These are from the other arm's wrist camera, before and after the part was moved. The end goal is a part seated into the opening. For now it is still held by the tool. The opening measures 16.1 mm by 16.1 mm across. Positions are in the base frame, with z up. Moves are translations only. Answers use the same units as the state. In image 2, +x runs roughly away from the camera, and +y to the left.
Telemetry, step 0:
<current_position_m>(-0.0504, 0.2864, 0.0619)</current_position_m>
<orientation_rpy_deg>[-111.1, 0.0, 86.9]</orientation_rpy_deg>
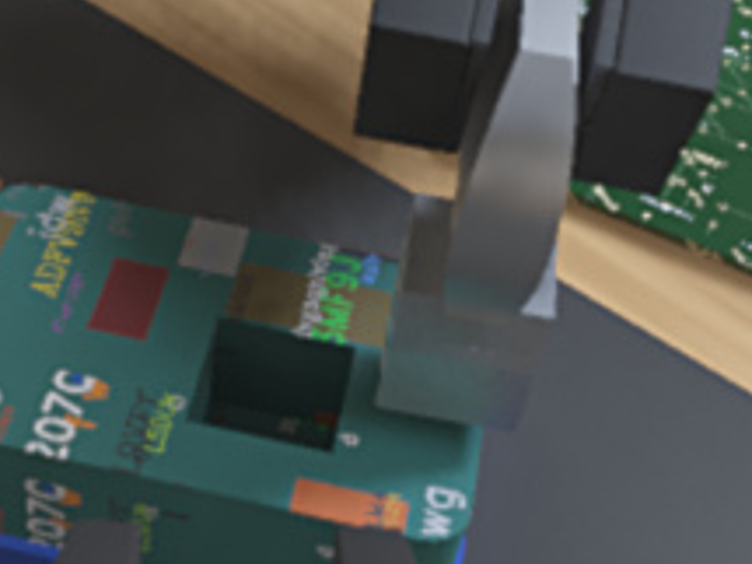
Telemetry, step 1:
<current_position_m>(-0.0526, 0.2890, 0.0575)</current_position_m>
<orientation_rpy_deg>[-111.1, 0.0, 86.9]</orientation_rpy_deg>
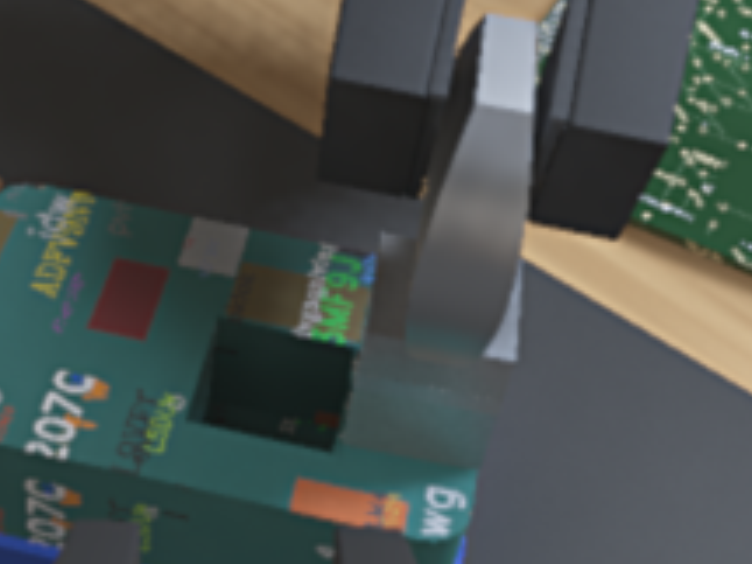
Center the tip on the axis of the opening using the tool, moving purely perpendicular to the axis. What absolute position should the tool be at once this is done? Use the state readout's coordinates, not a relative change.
(-0.0524, 0.3048, 0.0575)
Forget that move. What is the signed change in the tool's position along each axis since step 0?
(-0.0022, 0.0026, -0.0044)
